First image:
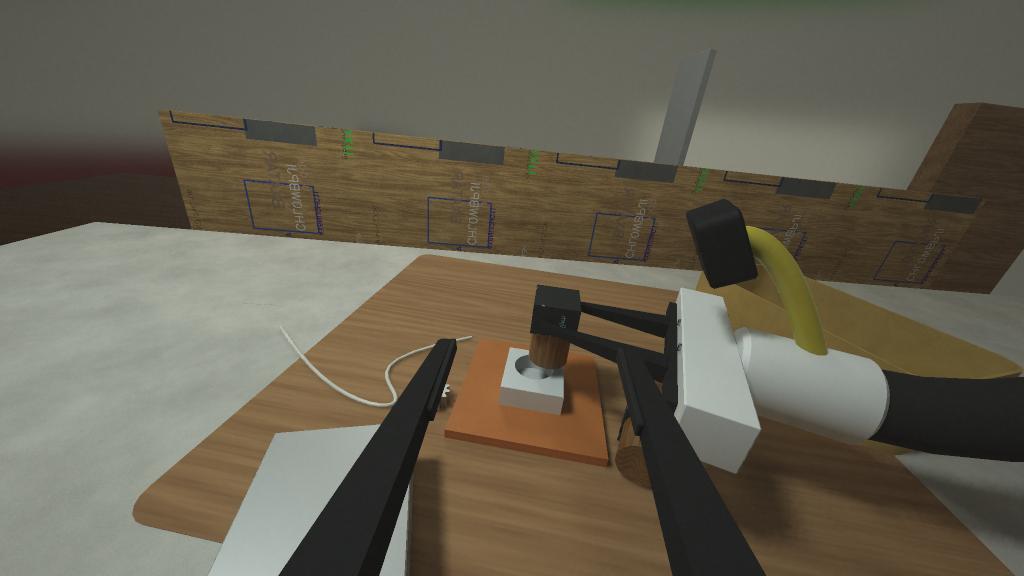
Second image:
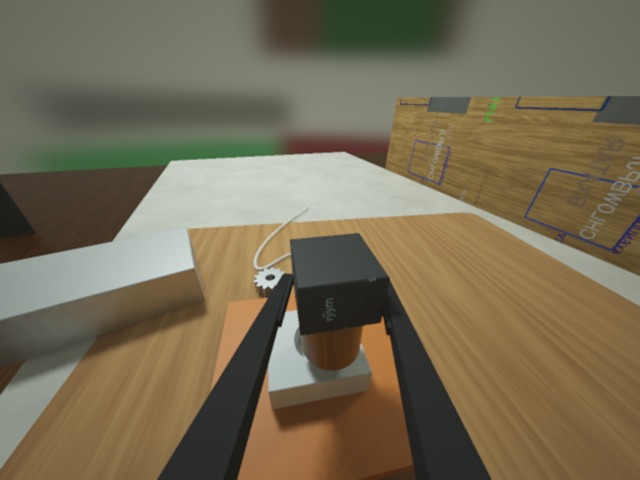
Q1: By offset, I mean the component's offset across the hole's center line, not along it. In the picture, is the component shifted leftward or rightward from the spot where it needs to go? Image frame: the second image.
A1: It's shifted rightward.

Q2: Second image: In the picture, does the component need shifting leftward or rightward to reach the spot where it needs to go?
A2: It needs shifting leftward.

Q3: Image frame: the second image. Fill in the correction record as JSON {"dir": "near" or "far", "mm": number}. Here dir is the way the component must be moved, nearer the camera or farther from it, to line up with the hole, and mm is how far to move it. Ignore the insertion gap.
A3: {"dir": "far", "mm": 8}
